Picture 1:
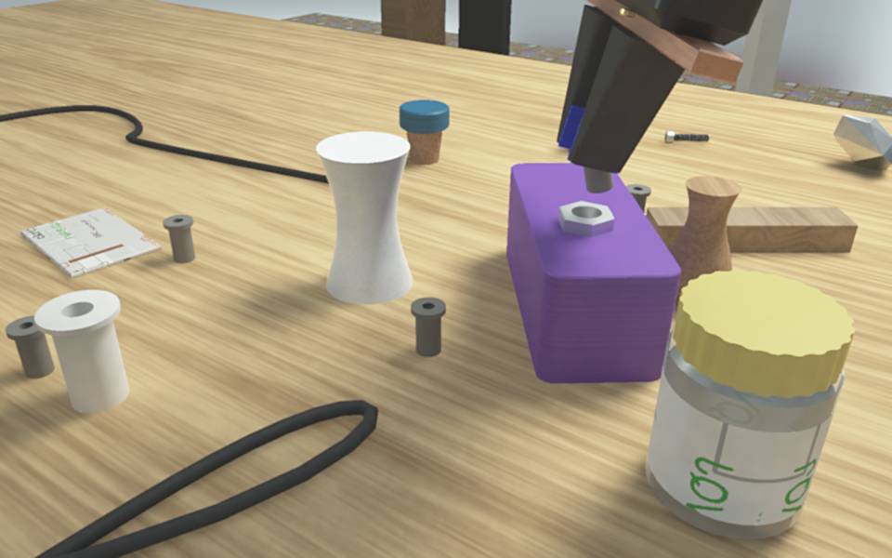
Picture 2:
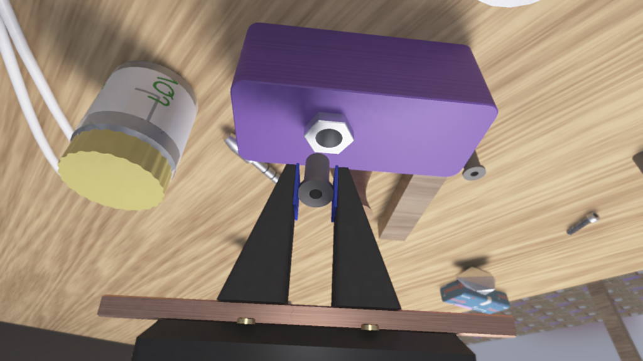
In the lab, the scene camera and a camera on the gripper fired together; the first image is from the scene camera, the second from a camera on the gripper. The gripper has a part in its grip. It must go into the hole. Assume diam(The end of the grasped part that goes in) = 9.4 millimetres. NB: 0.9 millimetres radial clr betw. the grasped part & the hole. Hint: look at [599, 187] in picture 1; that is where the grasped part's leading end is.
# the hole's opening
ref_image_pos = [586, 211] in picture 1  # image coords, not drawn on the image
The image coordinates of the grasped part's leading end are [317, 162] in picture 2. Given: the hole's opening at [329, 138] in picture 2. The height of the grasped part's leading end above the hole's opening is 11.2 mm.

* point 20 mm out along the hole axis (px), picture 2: [328, 176]
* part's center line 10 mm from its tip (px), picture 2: [316, 178]
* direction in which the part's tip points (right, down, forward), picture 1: [0.22, 0.83, 0.51]
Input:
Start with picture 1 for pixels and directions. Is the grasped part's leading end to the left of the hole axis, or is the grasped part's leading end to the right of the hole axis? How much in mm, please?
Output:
3.7 mm right
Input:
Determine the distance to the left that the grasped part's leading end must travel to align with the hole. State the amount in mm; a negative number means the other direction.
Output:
+3.7
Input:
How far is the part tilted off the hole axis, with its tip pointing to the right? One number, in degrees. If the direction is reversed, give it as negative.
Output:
+13
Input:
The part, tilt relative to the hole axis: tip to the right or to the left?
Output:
right
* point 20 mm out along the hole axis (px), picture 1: [592, 159]
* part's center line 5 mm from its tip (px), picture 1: [598, 174]
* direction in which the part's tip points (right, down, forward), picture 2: [0.03, -0.62, 0.78]
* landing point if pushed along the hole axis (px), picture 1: [596, 216]
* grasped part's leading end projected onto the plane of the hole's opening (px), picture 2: [318, 142]
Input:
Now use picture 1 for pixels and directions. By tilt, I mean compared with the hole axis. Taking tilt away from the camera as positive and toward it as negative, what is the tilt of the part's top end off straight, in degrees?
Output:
-5°
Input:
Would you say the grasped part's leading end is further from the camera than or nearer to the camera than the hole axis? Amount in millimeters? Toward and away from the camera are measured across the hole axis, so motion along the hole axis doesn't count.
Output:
3.3 mm nearer
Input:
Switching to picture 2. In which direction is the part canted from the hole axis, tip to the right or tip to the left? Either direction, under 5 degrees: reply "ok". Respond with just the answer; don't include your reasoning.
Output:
ok
